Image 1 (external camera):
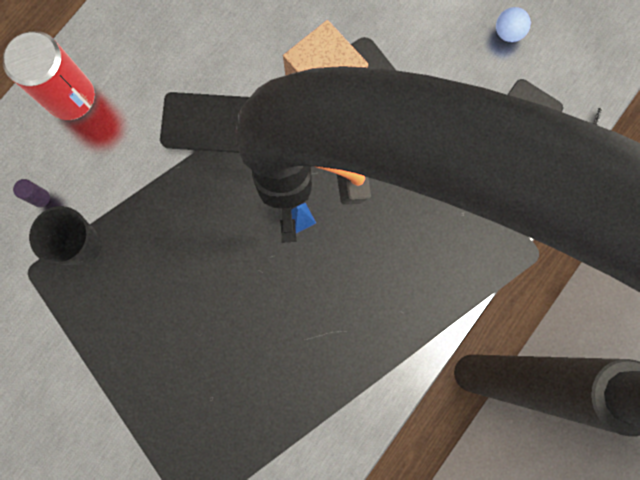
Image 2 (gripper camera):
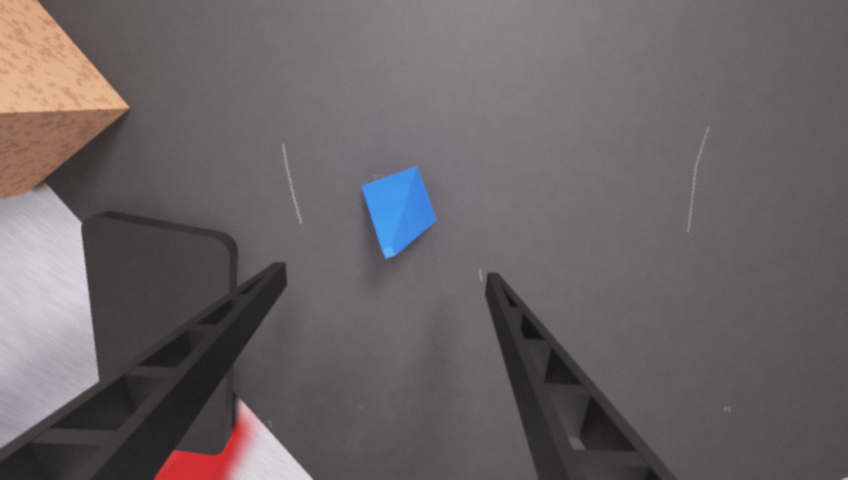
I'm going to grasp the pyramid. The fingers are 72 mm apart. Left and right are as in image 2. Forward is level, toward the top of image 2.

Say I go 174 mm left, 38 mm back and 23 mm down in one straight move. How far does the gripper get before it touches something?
All the way
